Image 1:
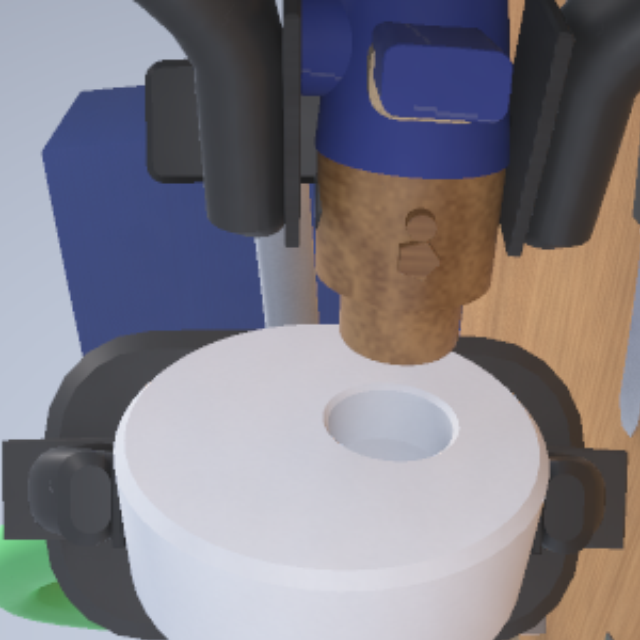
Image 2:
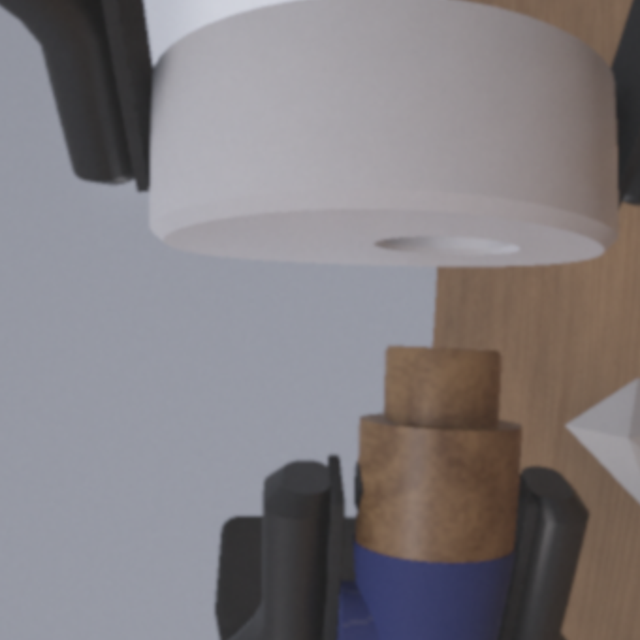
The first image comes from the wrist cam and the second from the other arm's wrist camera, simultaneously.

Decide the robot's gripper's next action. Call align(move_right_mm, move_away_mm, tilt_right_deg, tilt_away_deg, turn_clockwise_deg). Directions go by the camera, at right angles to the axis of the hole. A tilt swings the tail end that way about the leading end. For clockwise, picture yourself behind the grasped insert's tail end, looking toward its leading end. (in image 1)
align(0.1, 0.1, 0, 0, 0)
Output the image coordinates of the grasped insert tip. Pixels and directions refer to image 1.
(398, 336)
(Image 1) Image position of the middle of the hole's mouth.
(391, 419)
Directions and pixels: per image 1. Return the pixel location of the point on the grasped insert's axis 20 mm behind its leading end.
(412, 153)
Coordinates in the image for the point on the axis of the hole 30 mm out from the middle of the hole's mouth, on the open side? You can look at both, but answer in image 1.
(414, 160)
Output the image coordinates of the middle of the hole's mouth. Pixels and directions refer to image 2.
(446, 246)
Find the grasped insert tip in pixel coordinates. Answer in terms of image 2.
(443, 347)
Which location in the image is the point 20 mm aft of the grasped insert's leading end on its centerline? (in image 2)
(435, 534)
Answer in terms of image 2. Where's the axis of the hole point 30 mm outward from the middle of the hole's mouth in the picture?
(437, 528)
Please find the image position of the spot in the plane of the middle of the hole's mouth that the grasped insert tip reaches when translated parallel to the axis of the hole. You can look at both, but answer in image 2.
(445, 246)
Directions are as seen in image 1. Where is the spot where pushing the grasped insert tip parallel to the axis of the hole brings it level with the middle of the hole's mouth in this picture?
(390, 419)
